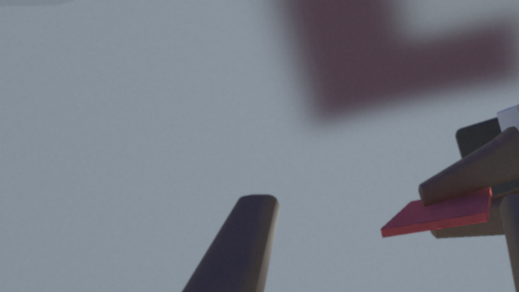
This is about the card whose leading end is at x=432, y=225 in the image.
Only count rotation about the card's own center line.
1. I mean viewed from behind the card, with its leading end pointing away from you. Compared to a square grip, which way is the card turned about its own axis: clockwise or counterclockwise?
counterclockwise
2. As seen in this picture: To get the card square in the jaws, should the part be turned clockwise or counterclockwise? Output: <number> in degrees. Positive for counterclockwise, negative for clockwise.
4
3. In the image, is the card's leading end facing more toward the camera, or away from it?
toward
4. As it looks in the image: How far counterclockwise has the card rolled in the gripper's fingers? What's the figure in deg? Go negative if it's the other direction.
-4
